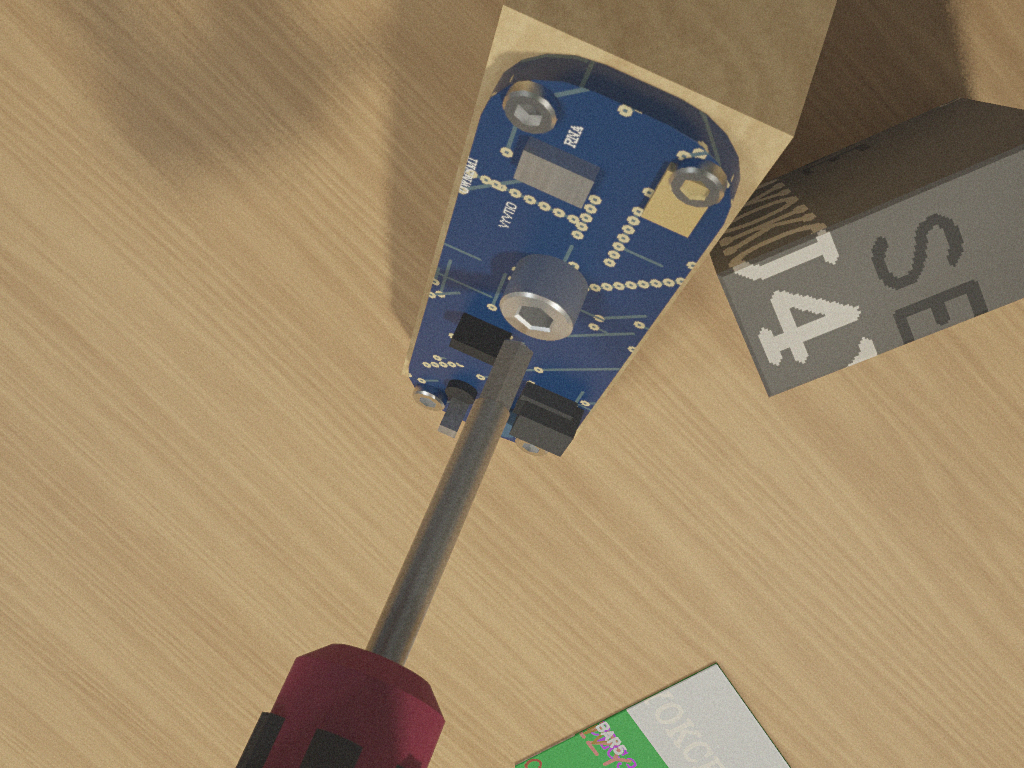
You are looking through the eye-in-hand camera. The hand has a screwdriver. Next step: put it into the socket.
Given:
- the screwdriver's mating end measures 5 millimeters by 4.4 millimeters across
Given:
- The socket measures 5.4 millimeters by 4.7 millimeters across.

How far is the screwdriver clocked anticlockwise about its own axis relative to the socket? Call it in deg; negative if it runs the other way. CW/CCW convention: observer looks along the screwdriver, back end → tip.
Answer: 0
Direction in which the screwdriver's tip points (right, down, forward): [0.35, -0.82, 0.46]
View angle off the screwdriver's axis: 61 degrees
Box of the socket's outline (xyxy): [517, 307, 552, 330]
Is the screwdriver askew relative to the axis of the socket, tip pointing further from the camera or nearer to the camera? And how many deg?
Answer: 0 degrees
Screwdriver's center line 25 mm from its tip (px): (449, 506)
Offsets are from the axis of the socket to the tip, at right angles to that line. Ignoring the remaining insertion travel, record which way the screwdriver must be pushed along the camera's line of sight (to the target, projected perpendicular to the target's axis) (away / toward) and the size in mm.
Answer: Toward, 3 mm
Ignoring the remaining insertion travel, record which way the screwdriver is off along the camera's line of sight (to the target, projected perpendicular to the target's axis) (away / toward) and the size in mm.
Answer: Away, 3 mm
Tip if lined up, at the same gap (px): (526, 339)
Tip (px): (517, 348)
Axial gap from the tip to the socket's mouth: 4 mm
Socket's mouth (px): (534, 318)
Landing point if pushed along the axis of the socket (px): (526, 328)
